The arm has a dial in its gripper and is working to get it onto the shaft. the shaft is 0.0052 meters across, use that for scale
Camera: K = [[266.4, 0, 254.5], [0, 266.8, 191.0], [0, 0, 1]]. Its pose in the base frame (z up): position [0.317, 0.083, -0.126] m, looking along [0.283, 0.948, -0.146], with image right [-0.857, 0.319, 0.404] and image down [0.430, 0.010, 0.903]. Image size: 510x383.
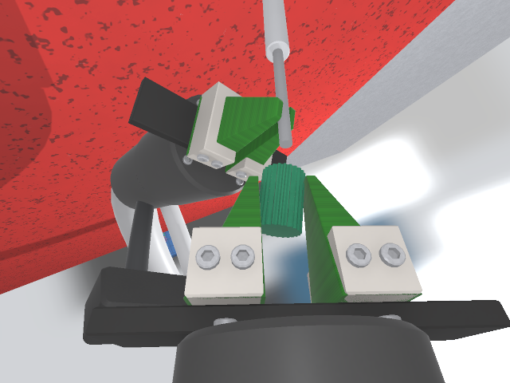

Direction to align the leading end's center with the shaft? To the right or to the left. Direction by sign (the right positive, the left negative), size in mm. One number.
1.8

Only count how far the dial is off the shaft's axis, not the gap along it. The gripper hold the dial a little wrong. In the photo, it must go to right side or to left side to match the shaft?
Right side

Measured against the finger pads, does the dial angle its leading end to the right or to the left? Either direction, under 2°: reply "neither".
right

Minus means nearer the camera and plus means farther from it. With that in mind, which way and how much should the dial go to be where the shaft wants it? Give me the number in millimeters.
-1.5 mm

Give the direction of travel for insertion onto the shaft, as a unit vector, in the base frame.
[-0.23, 0.43, -0.87]

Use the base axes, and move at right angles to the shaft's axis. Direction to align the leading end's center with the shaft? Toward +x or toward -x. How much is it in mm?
2.2 mm -x

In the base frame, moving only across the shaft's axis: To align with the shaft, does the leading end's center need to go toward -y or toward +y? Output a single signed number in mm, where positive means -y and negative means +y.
1.0

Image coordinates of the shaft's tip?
[286, 144]

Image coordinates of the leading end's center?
[283, 173]

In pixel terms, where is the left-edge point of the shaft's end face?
[279, 145]

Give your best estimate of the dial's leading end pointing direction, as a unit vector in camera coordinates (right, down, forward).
[0.13, -0.91, 0.40]

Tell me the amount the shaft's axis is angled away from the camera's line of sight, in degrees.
52.5

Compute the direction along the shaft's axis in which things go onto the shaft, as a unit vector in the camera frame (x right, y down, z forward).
[-0.02, -0.88, 0.47]

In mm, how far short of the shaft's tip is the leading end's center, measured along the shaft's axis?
12.7 mm

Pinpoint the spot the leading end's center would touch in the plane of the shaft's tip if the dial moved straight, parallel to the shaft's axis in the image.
[281, 147]

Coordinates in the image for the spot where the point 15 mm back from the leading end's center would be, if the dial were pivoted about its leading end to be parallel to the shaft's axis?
[286, 209]
